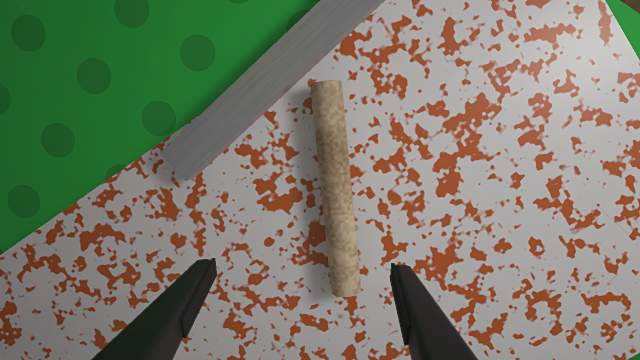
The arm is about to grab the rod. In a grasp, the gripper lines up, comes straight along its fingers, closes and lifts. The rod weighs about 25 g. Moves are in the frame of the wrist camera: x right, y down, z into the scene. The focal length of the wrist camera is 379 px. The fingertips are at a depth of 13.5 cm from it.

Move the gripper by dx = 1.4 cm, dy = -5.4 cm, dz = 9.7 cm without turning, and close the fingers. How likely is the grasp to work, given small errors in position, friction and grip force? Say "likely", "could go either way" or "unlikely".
unlikely

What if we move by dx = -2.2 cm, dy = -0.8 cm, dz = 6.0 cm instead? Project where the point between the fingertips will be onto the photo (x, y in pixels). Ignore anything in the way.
[264, 226]

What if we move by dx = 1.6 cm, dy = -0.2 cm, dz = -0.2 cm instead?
[349, 265]

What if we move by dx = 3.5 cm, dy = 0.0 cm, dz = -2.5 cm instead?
[419, 288]

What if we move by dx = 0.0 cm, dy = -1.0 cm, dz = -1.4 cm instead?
[300, 248]
